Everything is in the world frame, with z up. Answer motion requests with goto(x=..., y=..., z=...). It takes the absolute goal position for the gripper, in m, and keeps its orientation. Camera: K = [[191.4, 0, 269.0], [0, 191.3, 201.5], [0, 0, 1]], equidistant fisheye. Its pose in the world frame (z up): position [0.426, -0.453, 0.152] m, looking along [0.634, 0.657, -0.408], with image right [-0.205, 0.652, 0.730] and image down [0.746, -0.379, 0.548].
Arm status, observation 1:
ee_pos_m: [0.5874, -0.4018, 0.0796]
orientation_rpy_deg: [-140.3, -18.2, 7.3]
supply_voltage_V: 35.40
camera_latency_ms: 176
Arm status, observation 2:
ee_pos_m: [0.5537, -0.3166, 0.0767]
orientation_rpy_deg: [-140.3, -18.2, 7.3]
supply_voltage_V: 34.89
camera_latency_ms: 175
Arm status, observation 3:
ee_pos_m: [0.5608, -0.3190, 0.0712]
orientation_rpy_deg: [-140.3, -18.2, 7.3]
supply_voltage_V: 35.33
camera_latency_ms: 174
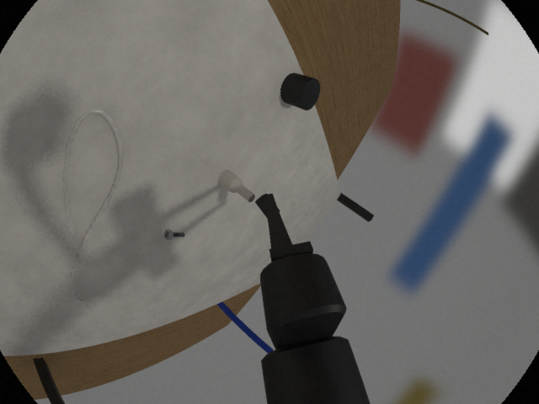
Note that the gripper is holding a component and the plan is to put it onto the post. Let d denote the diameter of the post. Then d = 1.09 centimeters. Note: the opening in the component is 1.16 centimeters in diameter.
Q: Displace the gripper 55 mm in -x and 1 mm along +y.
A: goto(x=0.5058, y=-0.3180, z=0.0712)
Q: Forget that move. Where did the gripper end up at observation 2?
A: [0.5537, -0.3166, 0.0767]
